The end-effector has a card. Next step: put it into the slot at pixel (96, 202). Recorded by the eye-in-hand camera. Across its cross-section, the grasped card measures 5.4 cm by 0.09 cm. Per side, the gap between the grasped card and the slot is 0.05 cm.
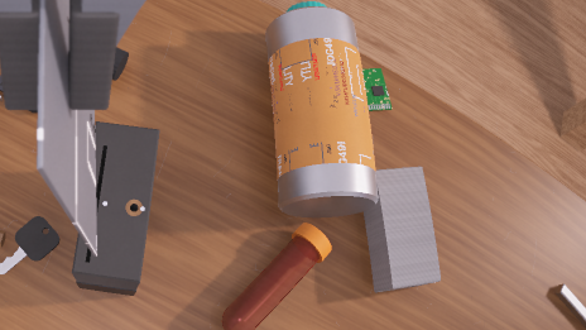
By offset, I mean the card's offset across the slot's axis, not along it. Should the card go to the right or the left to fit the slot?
It should go to the left.
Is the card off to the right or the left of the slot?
It's off to the right.
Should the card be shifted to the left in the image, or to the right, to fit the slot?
It should be shifted to the left.
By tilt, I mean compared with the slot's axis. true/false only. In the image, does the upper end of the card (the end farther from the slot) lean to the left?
true
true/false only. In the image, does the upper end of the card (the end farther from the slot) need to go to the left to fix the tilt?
false
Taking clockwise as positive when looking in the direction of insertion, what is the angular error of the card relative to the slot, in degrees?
-9°
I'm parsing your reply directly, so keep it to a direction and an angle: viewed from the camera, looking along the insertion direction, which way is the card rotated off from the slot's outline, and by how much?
counterclockwise 9°
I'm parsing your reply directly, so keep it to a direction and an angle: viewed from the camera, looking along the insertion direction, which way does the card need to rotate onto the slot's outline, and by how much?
clockwise 9°
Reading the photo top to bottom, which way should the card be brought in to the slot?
Toward the top
